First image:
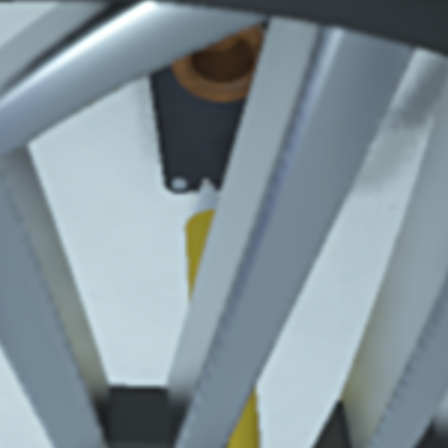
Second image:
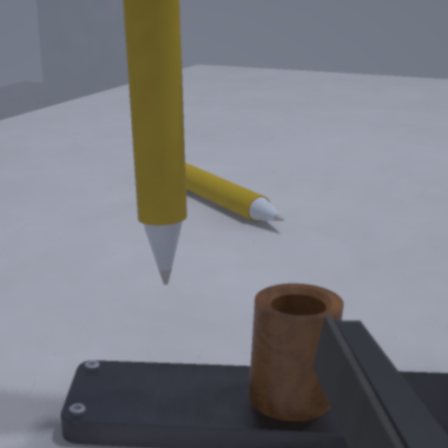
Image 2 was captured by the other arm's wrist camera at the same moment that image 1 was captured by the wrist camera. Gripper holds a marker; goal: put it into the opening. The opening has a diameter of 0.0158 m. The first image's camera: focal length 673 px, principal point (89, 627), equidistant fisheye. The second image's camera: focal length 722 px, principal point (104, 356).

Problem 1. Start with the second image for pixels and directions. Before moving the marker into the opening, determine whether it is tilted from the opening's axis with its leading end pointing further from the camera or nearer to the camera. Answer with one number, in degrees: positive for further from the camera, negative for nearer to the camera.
-1
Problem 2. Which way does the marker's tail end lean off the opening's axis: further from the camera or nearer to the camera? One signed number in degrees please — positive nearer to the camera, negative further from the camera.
-1
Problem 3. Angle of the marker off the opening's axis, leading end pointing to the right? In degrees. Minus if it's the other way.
3
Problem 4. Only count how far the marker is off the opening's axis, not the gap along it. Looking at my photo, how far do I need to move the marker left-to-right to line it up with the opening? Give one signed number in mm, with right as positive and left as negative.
+39 mm
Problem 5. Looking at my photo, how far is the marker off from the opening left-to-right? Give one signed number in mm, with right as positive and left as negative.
-39 mm
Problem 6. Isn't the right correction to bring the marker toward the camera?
Yes
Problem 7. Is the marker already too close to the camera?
No
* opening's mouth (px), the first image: (223, 61)
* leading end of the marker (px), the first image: (206, 181)
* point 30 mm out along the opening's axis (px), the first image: (239, 118)
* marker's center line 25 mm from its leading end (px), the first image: (212, 239)
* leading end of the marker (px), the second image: (165, 284)
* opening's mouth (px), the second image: (298, 300)
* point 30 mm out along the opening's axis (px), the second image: (308, 200)
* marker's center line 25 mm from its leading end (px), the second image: (161, 203)
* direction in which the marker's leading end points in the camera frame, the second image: [0.09, 0.88, 0.47]
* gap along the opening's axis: 2 mm
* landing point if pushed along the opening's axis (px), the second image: (165, 288)
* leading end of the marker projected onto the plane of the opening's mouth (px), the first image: (206, 178)
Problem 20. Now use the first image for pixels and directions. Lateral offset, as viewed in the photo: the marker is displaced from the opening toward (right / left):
Left
